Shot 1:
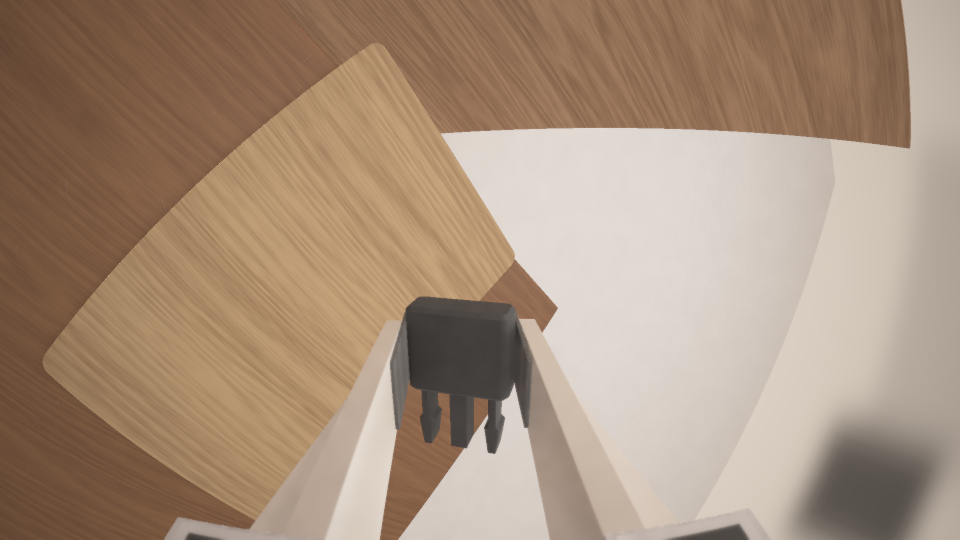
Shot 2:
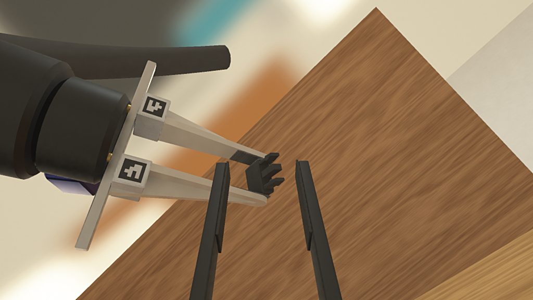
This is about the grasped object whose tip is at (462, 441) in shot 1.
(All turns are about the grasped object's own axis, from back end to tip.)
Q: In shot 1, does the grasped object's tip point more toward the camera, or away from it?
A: away

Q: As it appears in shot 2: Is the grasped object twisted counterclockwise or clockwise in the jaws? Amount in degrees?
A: 17° counterclockwise

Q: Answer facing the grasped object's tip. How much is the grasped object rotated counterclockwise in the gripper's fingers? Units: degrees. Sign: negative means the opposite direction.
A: 17

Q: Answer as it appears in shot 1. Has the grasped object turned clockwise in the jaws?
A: yes

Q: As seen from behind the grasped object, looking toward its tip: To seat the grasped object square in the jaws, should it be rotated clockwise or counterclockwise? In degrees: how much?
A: 17° counterclockwise
